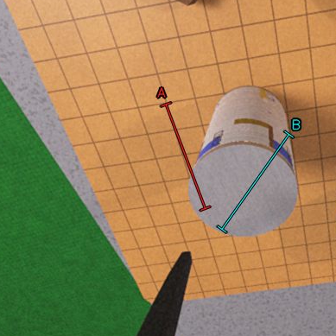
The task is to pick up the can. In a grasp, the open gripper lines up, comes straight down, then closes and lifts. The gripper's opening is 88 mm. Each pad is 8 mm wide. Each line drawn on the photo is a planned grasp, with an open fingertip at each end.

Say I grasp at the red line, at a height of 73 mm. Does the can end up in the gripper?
No.
